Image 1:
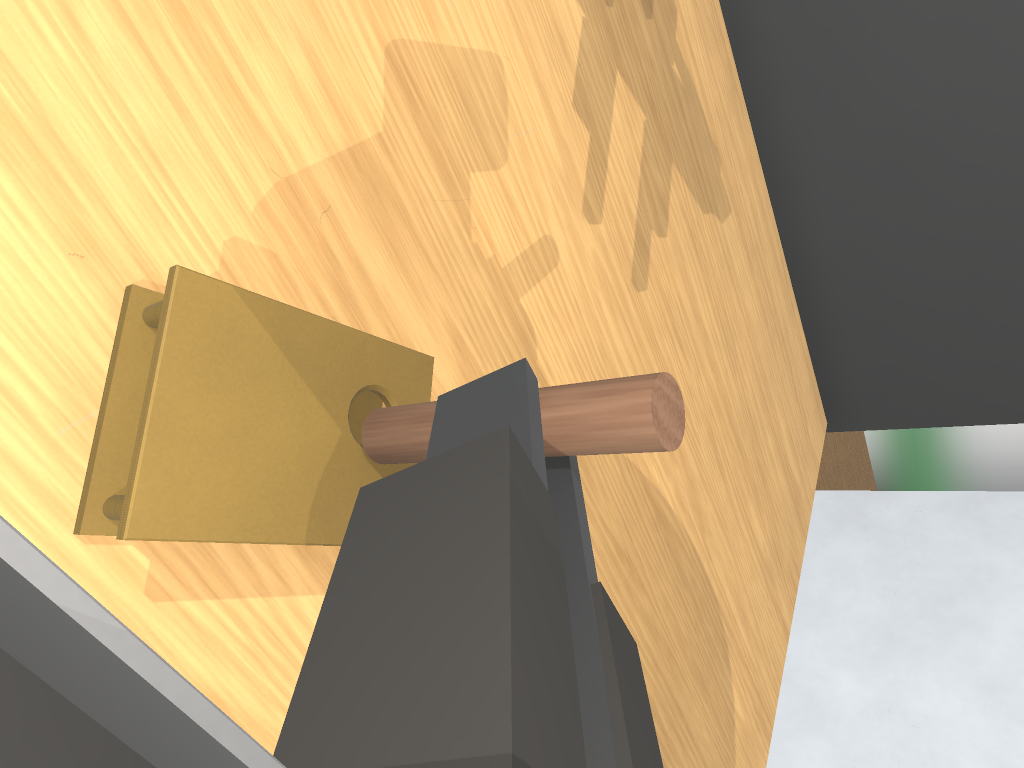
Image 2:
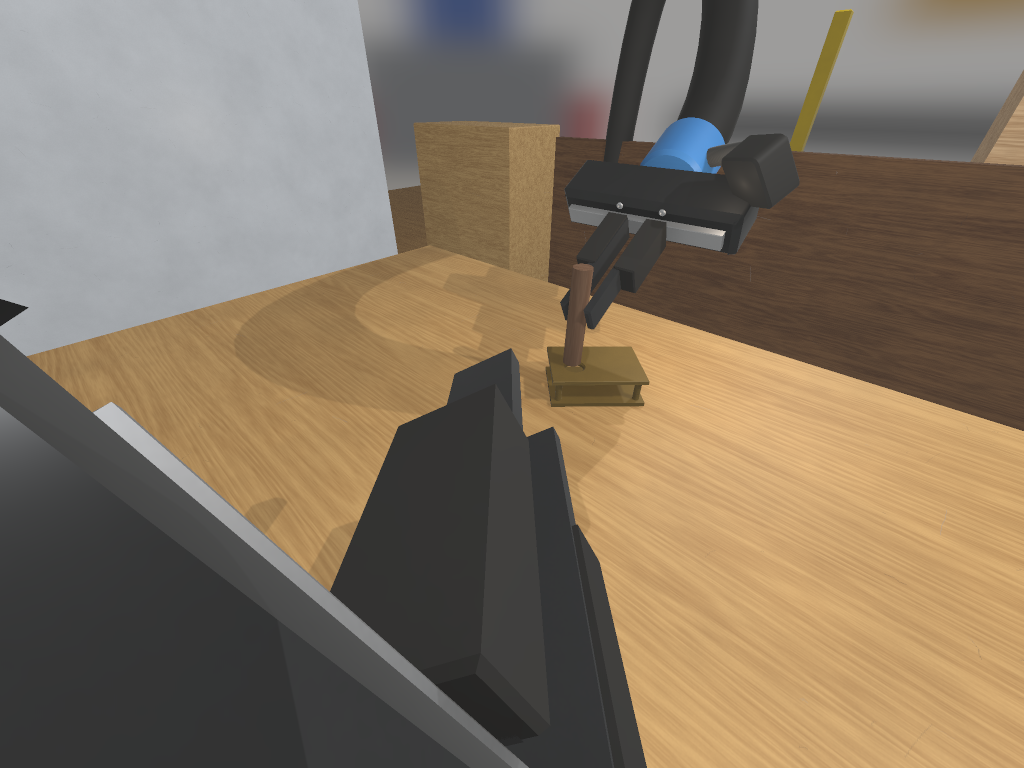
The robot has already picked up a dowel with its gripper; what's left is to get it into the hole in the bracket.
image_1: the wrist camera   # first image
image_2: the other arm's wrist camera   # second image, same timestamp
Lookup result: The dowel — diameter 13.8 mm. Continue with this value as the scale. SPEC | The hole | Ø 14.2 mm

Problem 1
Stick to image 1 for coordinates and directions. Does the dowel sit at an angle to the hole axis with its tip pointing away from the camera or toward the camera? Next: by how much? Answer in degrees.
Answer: 1 degree away
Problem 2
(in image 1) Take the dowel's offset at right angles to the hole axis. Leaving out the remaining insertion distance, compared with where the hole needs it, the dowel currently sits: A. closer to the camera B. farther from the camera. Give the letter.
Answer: B
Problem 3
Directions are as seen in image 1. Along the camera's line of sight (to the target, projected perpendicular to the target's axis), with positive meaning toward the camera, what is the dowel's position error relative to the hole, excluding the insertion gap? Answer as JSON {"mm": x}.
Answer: {"mm": -1}
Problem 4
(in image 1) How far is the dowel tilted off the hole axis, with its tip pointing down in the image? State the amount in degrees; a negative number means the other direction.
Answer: 1
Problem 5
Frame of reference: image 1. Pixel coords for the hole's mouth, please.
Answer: (375, 418)
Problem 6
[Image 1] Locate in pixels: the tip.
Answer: (383, 435)
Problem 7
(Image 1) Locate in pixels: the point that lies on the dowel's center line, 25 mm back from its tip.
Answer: (459, 429)
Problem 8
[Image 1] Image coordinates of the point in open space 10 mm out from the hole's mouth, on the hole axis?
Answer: (403, 415)
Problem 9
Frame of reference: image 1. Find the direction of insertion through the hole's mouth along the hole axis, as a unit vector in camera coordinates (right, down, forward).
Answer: [-0.79, 0.10, 0.60]
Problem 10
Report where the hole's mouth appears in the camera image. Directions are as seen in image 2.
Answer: (574, 366)
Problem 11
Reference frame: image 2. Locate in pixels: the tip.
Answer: (571, 361)
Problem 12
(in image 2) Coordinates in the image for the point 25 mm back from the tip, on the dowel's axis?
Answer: (575, 332)
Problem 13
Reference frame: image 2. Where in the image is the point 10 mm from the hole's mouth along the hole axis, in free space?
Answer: (575, 355)
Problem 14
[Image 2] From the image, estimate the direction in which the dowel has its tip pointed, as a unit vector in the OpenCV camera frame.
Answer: [-0.02, 0.81, 0.58]
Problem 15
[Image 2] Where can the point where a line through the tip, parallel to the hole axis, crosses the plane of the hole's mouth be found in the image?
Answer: (571, 363)
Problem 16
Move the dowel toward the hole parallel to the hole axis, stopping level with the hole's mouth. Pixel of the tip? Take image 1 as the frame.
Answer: (379, 436)
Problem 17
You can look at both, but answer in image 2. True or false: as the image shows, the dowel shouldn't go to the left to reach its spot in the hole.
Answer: True
